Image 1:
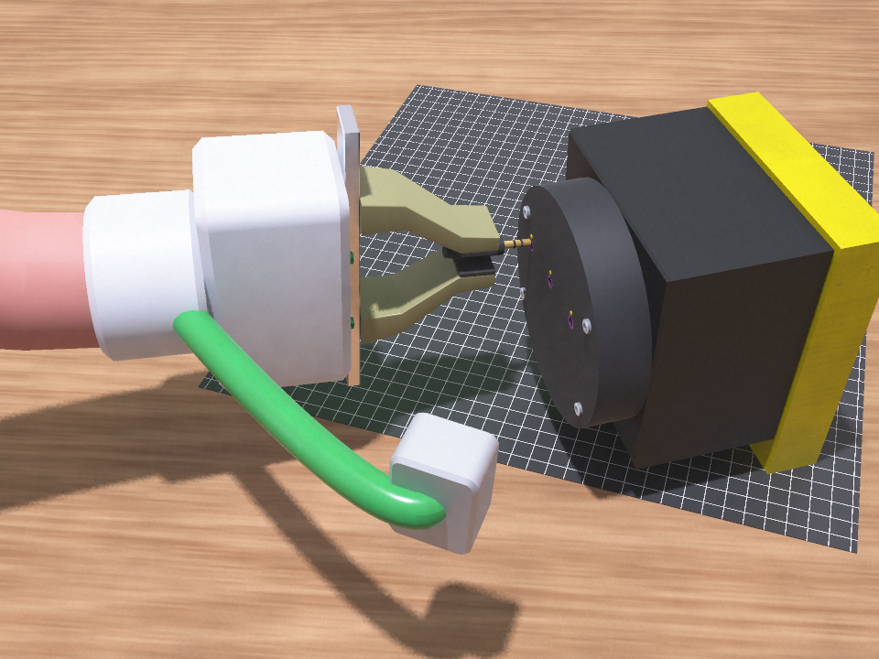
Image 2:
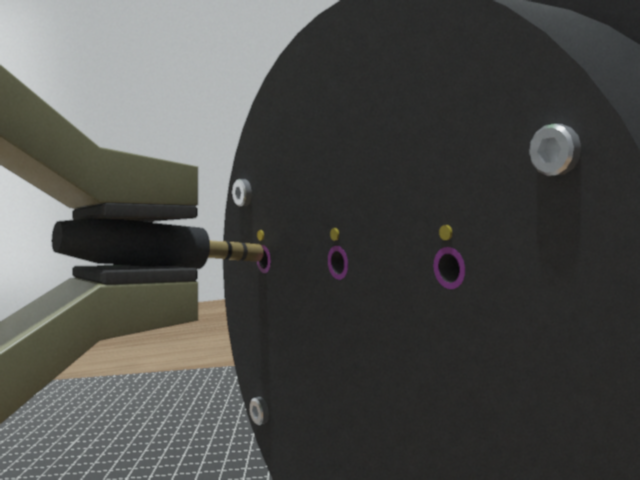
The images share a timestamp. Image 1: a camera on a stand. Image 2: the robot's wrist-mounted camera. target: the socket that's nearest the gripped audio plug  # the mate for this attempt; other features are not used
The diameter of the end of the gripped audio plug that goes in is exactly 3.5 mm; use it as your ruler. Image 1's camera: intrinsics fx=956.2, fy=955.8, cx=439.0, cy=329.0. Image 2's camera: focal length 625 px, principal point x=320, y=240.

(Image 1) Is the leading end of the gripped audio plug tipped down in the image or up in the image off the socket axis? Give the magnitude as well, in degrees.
down, 4°
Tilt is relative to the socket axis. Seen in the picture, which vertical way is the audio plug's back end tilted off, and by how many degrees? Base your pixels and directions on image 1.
Up, 4°
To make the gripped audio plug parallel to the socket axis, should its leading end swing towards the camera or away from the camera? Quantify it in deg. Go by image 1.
towards, 11°
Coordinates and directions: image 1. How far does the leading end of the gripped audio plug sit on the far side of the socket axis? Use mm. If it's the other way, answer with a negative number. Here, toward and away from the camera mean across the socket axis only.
-0.4
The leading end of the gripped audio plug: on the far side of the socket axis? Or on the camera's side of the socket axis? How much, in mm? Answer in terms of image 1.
camera's side, 0.4 mm
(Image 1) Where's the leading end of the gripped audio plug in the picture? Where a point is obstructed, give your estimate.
x=530, y=242
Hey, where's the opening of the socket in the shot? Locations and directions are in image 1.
x=531, y=245
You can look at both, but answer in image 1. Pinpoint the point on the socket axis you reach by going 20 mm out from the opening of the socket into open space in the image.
x=487, y=253
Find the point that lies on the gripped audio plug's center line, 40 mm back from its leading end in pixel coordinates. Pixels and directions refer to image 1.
x=444, y=251
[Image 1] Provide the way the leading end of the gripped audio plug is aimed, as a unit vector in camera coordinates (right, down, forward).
[0.93, -0.13, 0.34]
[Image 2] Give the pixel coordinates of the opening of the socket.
x=263, y=259
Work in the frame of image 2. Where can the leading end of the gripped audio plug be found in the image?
x=260, y=253
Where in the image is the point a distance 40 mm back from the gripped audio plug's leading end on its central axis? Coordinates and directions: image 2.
x=57, y=236
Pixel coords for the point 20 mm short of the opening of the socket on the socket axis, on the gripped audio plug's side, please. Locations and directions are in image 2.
x=169, y=270
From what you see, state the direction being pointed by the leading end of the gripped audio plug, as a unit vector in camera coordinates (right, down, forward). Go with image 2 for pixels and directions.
[0.76, 0.08, 0.65]
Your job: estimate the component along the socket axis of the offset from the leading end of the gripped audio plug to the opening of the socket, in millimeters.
0.4 mm
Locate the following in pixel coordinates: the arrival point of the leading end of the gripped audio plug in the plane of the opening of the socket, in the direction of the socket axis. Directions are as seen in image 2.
x=261, y=253
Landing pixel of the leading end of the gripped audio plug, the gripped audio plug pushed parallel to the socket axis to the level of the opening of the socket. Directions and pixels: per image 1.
x=531, y=242
